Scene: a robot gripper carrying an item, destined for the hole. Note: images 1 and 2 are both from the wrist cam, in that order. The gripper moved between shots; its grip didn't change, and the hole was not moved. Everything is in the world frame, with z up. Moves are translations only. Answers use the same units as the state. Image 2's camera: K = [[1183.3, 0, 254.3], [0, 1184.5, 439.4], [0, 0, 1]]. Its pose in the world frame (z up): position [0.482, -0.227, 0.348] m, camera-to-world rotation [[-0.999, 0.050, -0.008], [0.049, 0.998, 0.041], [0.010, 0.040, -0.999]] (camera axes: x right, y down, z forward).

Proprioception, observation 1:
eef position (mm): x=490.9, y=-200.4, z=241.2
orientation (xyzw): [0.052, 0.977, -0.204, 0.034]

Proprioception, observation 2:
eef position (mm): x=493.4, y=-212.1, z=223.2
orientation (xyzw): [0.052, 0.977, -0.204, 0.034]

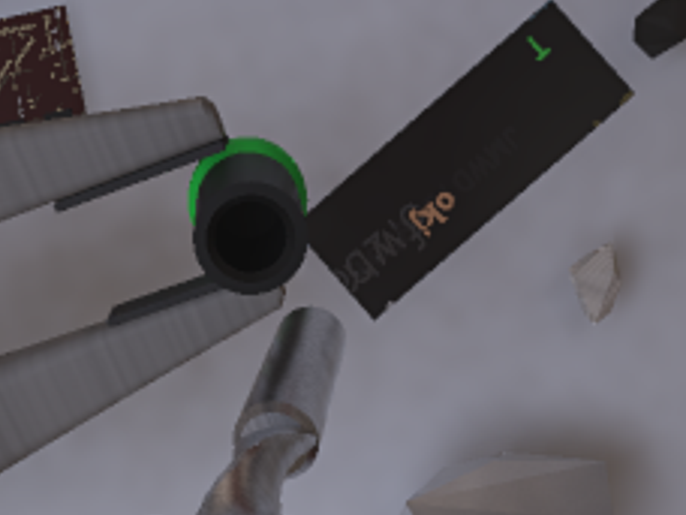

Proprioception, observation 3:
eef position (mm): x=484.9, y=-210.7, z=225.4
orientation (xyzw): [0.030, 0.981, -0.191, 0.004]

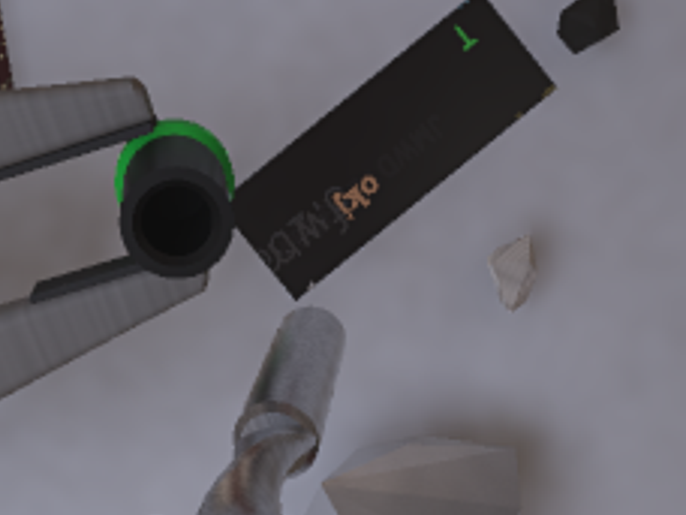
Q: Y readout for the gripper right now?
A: -210.7 mm
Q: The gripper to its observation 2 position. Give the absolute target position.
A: x=493.4, y=-212.1, z=223.2
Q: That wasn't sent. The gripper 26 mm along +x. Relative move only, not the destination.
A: x=26.0, y=0.0, z=0.0
